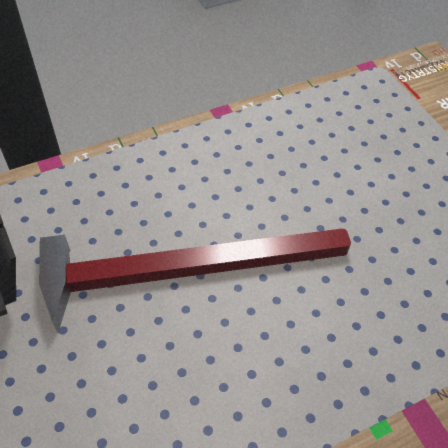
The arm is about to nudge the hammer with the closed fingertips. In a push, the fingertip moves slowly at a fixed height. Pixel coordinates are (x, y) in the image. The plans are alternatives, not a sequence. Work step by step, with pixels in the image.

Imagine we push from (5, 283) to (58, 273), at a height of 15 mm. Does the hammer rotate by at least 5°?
Center of mass: (81, 272)
The line of the push goes through the center of mass.
That leaves almost no lever to turn it.
Answer: No

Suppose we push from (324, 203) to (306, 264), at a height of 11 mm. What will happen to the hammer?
Center of mass: (81, 272)
Looking along the push, its line passes 169 mm left of the center of mass.
Pushing on the left turns it clockwise.
Answer: It slides, and turns clockwise by about 10° (seen from above).
